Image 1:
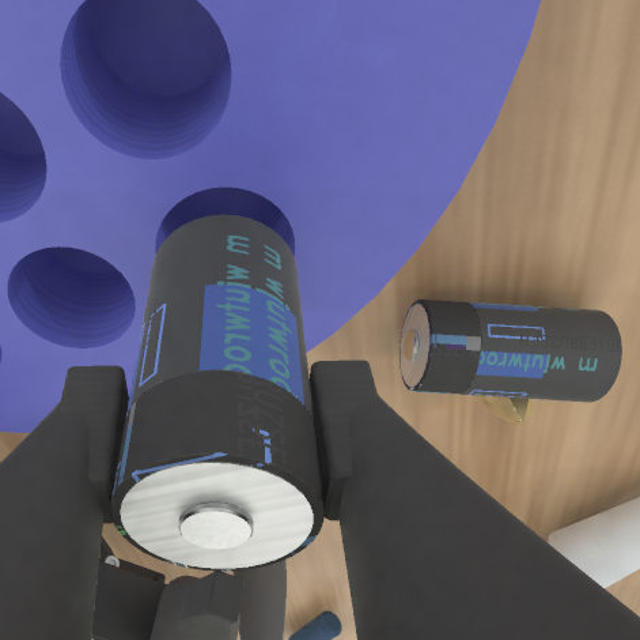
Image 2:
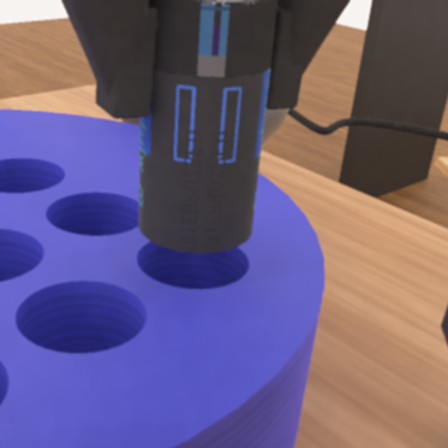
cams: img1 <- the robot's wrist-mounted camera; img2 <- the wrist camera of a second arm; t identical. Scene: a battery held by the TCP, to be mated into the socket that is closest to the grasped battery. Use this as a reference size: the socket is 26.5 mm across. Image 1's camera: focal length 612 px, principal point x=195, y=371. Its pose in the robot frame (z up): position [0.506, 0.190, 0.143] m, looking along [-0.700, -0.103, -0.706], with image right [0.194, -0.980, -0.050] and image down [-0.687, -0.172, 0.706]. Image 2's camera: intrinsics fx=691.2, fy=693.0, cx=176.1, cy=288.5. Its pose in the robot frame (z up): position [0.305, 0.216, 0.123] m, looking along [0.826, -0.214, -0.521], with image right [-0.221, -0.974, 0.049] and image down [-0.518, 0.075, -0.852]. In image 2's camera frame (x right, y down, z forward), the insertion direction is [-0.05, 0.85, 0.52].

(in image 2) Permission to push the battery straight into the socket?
Yes. It's lined up and straight, so slide it straight in.

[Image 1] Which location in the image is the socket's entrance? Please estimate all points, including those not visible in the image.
x=224, y=251

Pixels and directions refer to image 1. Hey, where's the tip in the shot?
x=224, y=278

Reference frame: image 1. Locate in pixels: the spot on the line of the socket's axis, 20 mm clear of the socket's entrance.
x=222, y=319

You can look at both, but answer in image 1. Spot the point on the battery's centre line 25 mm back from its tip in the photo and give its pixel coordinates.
x=220, y=376

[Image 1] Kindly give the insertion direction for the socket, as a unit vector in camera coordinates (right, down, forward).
[0.05, -0.71, 0.71]

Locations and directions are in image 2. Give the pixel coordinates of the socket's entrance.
x=193, y=259

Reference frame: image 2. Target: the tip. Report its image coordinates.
x=195, y=227

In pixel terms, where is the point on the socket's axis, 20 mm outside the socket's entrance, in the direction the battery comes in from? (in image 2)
x=198, y=179

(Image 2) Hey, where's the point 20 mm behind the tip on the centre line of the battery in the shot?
x=200, y=142

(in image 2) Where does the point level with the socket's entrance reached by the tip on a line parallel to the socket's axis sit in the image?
x=193, y=259

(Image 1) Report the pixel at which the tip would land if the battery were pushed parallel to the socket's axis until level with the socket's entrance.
x=224, y=251

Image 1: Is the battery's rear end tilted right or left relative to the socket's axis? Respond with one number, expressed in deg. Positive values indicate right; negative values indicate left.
0
